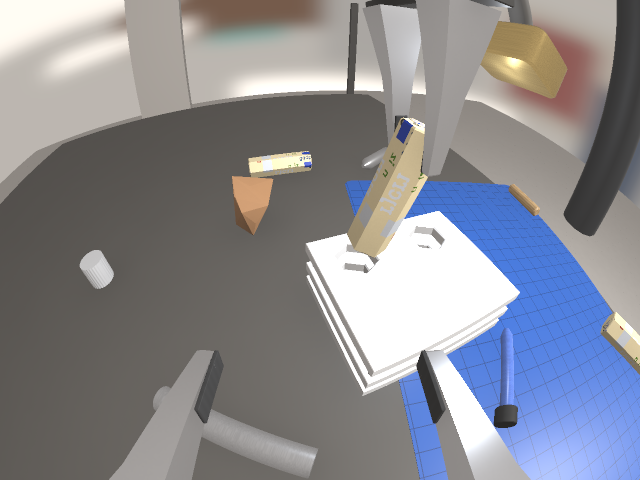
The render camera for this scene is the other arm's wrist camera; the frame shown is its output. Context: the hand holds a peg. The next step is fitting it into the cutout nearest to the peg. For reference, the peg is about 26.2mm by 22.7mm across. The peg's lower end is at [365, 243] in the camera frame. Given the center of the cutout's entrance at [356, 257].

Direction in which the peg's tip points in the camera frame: [-0.29, 0.72, 0.64]
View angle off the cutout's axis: 46 degrees
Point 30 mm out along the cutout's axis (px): [361, 220]
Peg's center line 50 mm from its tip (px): [401, 175]
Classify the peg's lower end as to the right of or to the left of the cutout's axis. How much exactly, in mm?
Right, 4 mm
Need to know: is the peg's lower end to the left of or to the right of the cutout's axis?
Right
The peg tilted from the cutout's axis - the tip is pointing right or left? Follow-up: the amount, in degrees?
Left, 16 degrees
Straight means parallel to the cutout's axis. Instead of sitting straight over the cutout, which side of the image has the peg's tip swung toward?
Left
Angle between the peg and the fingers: 20 degrees
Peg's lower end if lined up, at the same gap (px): [358, 242]
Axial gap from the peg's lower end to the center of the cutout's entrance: 13 mm
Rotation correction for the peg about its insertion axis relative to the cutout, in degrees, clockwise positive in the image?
-5
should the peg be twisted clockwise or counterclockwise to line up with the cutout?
counterclockwise
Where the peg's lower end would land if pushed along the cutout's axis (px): [363, 257]
